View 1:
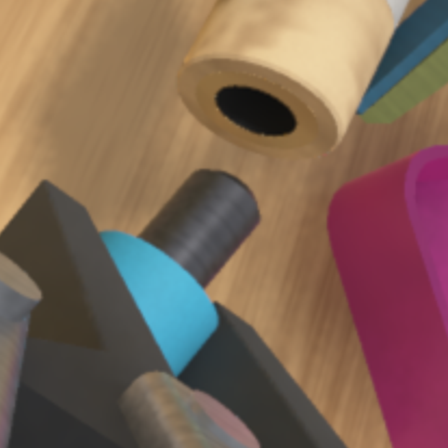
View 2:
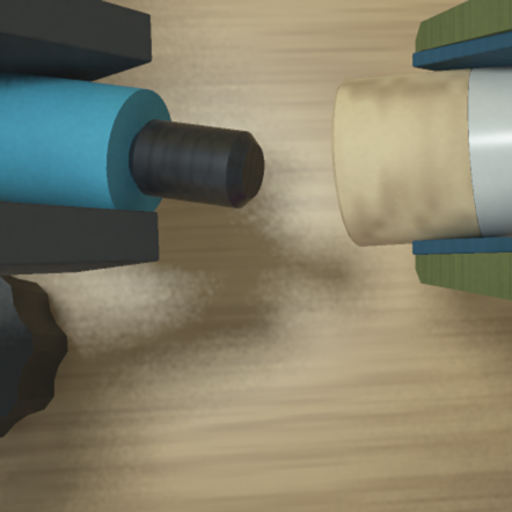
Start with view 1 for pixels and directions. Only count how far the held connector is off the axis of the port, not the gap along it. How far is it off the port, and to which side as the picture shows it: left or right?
1.6 mm to the right
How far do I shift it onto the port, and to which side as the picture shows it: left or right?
1.6 mm to the left
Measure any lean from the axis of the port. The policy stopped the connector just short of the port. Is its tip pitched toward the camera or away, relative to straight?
Its tip is pitched away from the camera.
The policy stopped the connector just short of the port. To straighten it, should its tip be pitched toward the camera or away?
Its tip should be pitched toward the camera.
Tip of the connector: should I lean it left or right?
Left.
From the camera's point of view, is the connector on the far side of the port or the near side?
The near side
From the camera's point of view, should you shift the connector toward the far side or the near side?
The far side
